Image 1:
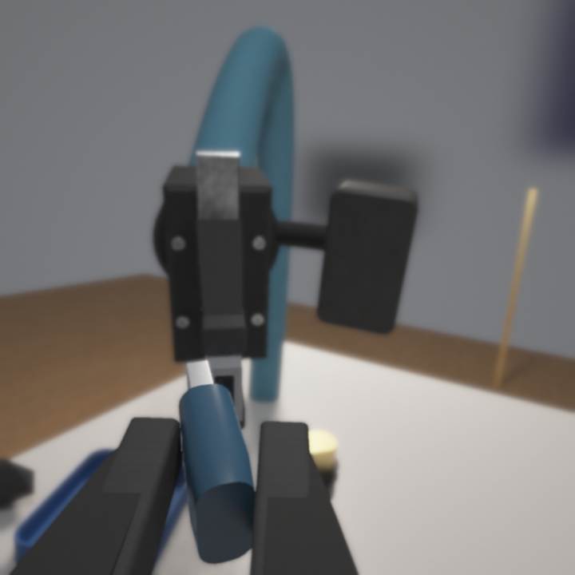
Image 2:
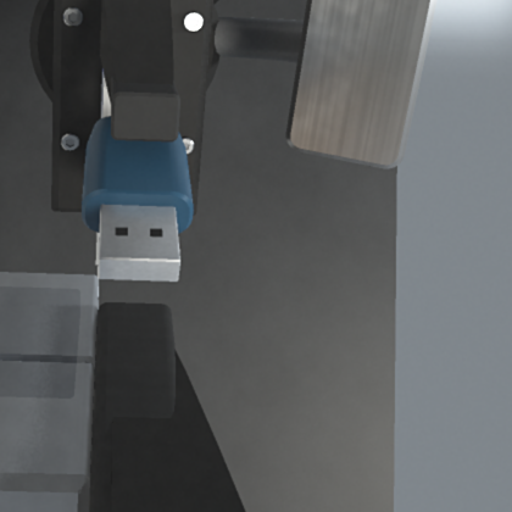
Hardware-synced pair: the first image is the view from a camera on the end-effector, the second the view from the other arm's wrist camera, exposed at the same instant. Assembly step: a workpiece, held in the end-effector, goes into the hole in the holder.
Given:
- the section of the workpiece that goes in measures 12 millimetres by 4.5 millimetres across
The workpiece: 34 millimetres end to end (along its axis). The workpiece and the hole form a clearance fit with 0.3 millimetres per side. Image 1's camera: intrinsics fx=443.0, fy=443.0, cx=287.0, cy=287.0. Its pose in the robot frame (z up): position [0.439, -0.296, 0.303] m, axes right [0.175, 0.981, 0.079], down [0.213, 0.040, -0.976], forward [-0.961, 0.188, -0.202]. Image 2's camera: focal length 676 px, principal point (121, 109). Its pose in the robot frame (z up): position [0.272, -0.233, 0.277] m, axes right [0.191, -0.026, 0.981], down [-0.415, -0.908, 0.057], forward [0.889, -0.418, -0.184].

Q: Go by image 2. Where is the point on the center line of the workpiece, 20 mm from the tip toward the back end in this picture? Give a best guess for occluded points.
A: (136, 183)
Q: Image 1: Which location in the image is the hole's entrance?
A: (224, 396)
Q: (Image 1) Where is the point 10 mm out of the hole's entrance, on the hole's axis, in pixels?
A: (225, 422)
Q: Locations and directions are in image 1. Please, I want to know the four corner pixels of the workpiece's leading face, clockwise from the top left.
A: (185, 362), (207, 359), (209, 406), (188, 410)
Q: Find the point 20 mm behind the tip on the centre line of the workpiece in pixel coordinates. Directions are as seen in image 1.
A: (211, 453)
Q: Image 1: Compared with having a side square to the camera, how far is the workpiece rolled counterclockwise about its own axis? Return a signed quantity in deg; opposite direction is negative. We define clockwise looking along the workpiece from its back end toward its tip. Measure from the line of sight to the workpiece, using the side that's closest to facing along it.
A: -7
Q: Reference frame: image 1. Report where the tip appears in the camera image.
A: (197, 385)
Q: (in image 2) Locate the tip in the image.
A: (138, 270)
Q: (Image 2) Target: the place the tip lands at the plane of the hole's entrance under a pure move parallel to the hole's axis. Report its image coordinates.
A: (141, 343)
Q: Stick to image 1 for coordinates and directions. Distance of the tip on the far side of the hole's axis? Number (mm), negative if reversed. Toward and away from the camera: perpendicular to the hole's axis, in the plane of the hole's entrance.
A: -14.0
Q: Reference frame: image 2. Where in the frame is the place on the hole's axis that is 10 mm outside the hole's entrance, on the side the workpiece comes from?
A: (38, 253)
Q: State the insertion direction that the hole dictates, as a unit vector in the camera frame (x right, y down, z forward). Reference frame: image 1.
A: [-0.16, -0.40, 0.90]
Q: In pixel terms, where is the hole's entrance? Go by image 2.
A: (29, 303)
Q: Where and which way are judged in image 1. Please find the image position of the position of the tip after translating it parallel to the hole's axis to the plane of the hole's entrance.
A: (199, 349)
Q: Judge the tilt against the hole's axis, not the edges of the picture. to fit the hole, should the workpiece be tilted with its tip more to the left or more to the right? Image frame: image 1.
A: right
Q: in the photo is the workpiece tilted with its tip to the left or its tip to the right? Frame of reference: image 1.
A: left
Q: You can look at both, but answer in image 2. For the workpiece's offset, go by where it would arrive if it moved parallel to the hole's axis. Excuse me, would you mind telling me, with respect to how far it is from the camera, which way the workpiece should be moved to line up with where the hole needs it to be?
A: Nearer the camera
